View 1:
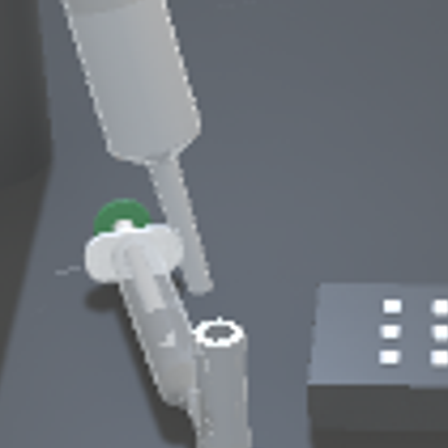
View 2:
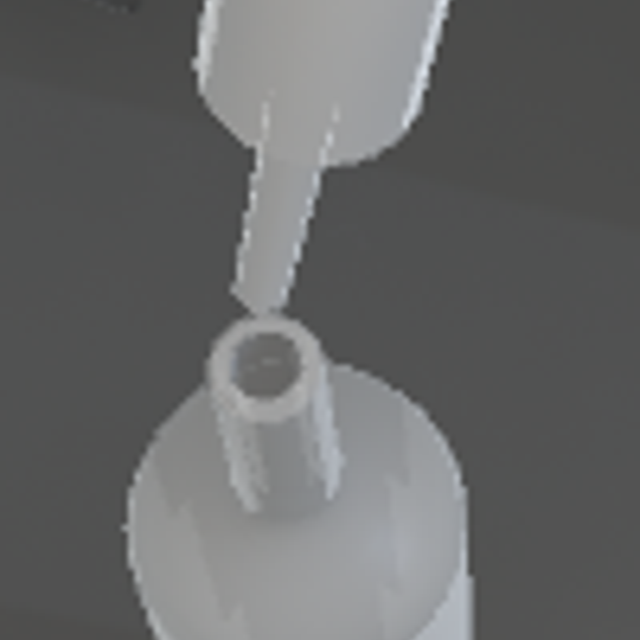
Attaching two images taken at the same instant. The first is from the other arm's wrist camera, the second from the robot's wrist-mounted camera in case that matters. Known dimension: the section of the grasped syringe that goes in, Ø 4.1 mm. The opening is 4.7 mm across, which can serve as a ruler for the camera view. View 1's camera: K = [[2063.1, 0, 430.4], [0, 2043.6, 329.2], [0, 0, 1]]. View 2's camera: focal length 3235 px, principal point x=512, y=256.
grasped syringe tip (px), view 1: x=201, y=289
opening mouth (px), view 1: x=218, y=332
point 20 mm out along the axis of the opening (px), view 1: x=211, y=210
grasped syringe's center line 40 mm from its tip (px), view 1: x=119, y=20
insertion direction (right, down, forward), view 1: [-0.01, 0.84, 0.54]
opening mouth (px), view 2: x=265, y=365
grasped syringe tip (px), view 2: x=260, y=291
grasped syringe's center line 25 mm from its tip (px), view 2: x=315, y=50
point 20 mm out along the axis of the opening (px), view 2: x=241, y=243
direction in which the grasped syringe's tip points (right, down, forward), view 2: [-0.18, 0.54, 0.82]
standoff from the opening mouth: 7.5 mm
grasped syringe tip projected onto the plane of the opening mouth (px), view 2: x=269, y=335
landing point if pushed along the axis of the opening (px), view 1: x=203, y=334

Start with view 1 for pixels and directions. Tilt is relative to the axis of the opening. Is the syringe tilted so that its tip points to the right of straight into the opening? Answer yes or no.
yes

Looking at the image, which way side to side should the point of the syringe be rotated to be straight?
Left

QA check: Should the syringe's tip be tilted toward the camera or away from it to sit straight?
The tip should be tilted 9° away from the camera.

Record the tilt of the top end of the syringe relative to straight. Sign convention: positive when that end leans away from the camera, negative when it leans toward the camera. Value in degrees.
9°

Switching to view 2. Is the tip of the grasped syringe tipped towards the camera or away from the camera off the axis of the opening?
towards

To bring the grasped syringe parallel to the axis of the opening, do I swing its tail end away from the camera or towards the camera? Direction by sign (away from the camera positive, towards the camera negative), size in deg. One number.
-9
